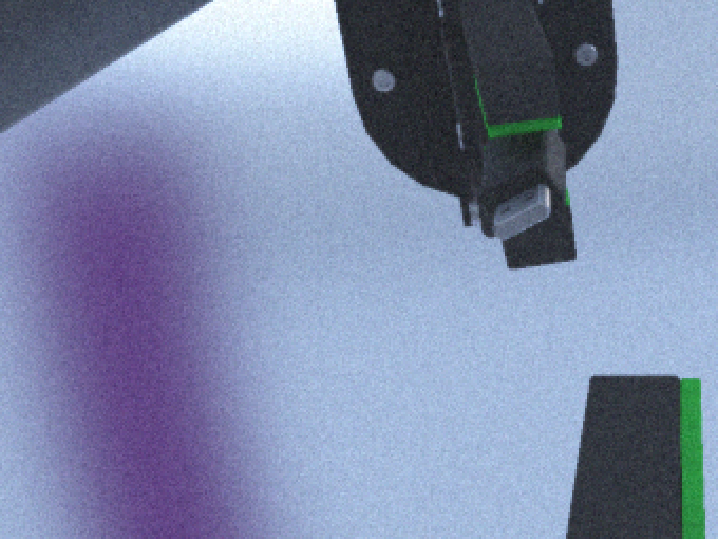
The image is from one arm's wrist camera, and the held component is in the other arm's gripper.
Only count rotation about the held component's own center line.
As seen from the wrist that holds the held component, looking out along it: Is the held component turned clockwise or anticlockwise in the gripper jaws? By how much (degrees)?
Clockwise, 23.4°
